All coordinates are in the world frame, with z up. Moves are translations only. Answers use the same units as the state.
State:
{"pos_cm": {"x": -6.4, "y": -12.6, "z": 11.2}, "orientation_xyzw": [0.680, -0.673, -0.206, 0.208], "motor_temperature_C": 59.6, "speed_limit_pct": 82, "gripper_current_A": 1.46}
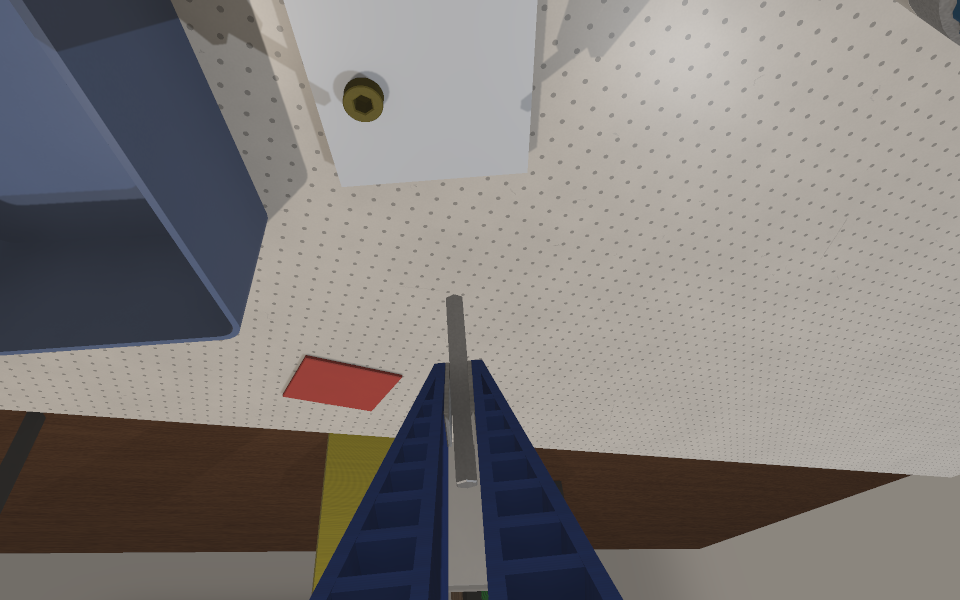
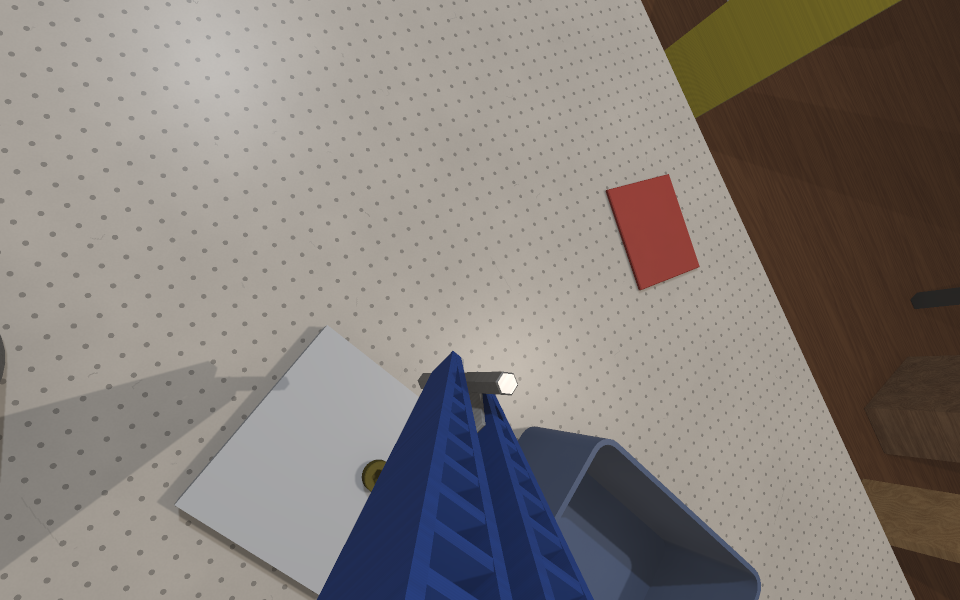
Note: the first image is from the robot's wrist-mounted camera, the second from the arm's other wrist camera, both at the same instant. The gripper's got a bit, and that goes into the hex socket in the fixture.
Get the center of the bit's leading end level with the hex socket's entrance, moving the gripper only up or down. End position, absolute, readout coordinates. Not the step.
{"x": -6.4, "y": -12.6, "z": 5.0}
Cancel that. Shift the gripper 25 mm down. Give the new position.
{"x": -6.4, "y": -12.6, "z": 8.7}
